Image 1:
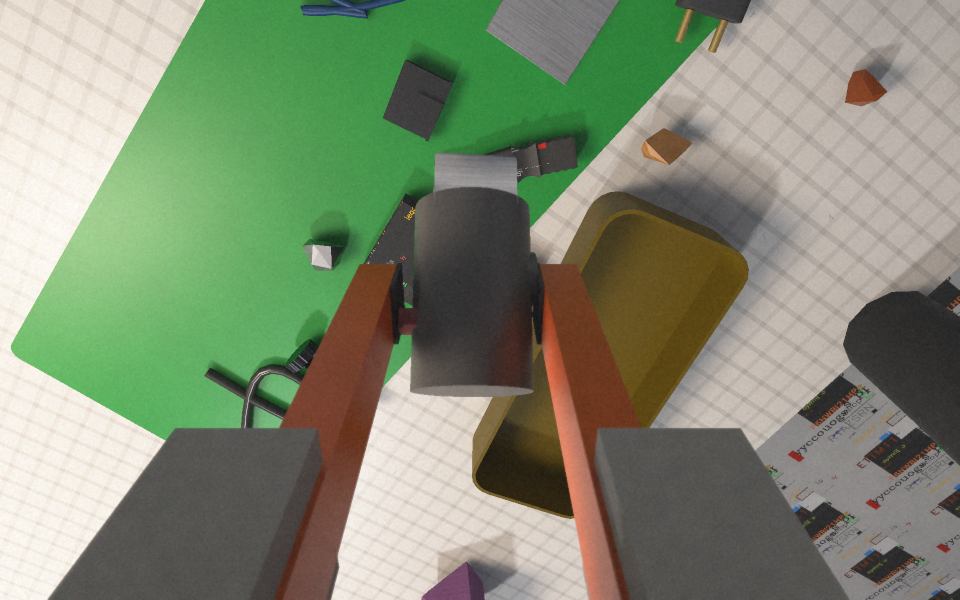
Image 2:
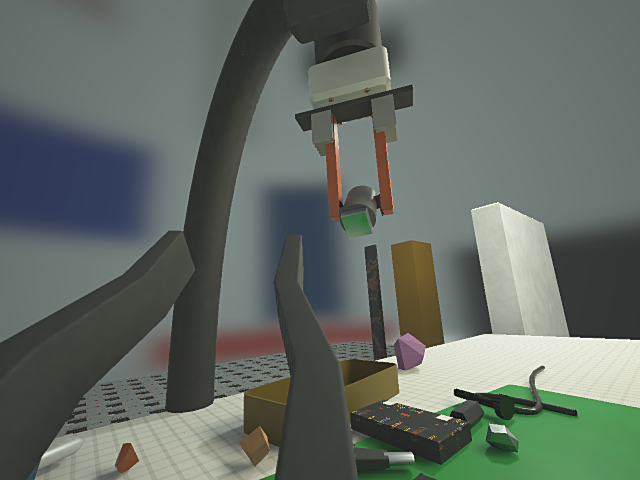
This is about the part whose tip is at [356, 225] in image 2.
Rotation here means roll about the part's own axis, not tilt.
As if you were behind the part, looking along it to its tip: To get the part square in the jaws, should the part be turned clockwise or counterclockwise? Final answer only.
counterclockwise
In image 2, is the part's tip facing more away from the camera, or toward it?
toward
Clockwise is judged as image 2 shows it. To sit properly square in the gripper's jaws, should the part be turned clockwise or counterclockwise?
clockwise
